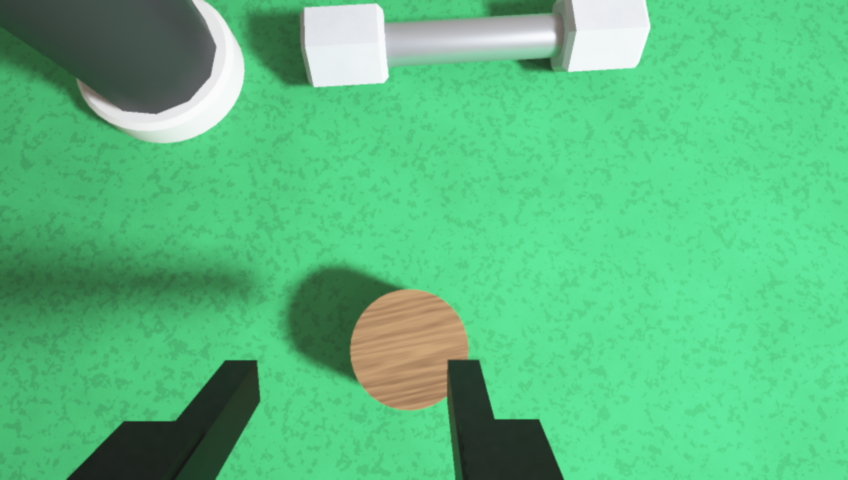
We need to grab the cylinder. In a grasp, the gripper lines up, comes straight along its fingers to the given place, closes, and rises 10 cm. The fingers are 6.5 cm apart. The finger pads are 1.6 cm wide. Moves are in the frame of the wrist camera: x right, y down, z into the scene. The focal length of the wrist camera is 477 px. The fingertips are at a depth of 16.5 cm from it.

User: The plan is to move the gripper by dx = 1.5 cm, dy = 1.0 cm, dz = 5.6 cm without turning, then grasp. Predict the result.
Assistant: It slips out of the fingers as they lift.

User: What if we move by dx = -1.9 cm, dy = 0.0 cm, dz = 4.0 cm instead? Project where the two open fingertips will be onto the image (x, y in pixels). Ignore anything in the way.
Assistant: (245, 353) and (397, 352)

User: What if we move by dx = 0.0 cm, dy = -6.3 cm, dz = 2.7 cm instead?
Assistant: (282, 205) and (443, 205)

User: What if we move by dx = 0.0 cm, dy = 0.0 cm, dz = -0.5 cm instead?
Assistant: (253, 385) and (447, 384)

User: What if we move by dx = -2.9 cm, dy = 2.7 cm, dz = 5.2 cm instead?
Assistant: (235, 405) and (378, 404)
